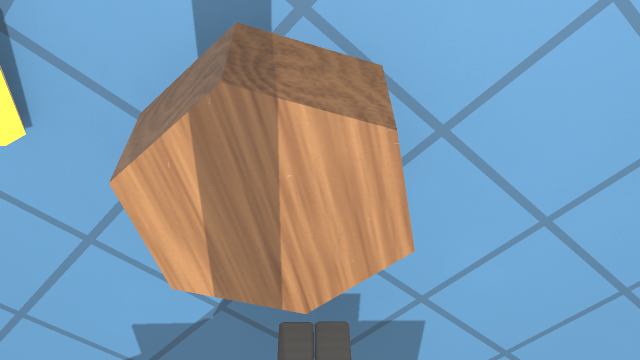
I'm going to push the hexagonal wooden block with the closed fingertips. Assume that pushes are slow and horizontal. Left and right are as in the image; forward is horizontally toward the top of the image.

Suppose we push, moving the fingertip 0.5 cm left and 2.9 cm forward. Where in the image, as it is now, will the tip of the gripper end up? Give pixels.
(293, 275)

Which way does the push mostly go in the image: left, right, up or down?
up

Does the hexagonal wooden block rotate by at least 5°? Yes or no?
No
